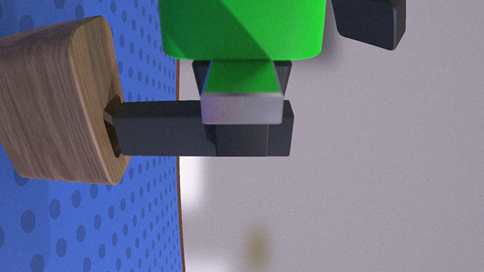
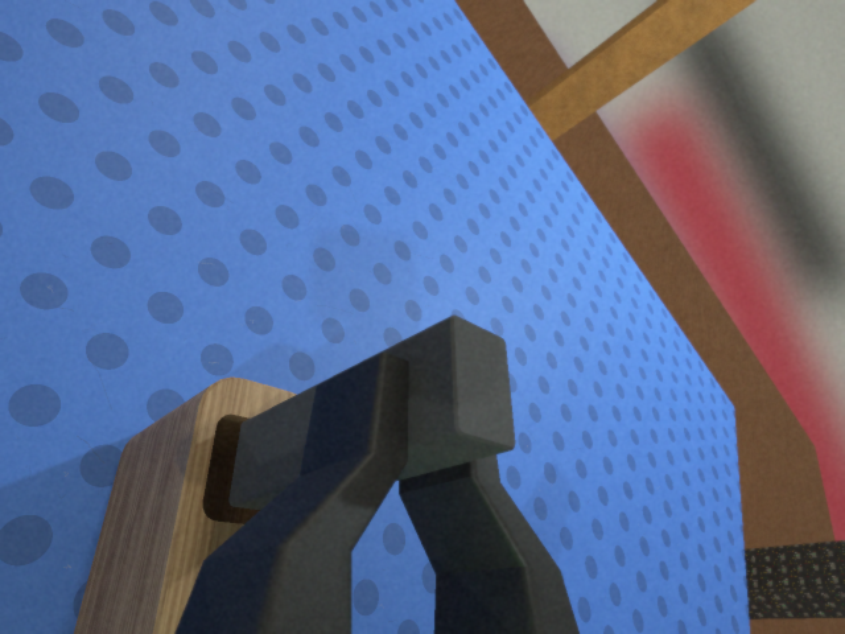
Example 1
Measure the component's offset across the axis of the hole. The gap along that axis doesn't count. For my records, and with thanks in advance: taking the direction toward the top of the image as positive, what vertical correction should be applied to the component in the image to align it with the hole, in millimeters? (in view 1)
+1 mm

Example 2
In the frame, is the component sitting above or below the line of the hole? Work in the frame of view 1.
Below

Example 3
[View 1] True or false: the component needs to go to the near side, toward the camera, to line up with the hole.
False
